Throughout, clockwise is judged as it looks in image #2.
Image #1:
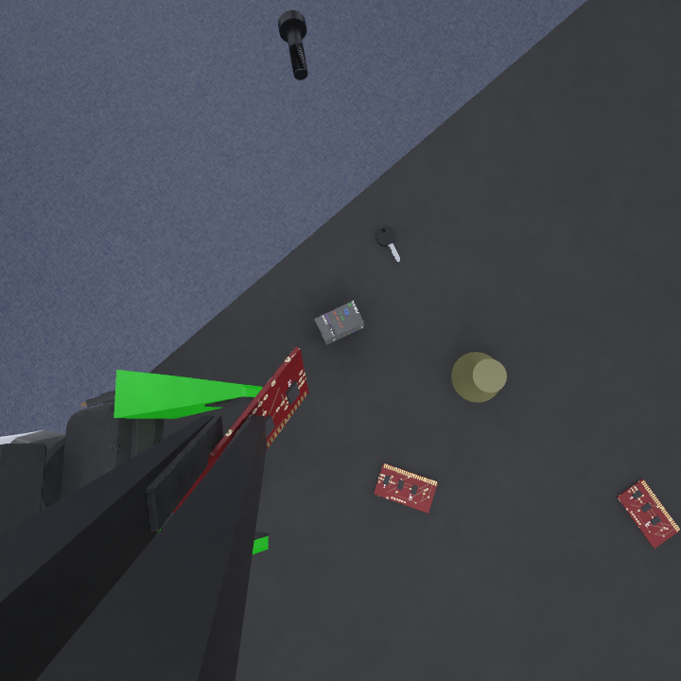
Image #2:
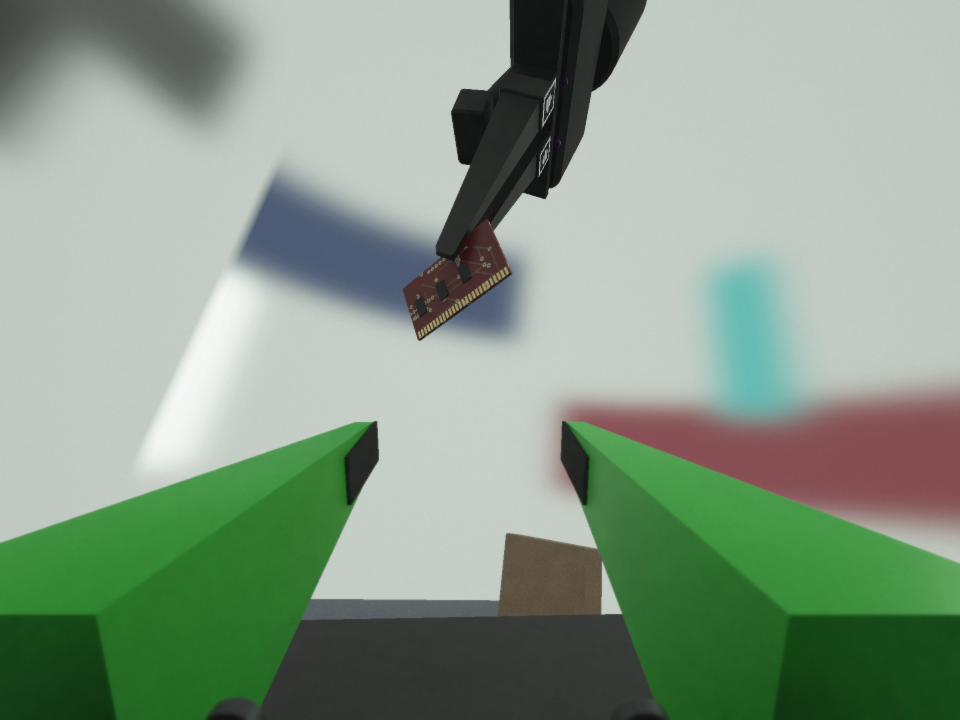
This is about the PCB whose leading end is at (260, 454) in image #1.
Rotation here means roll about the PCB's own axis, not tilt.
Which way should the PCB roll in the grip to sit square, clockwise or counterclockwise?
clockwise
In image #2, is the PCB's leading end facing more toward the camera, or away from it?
toward
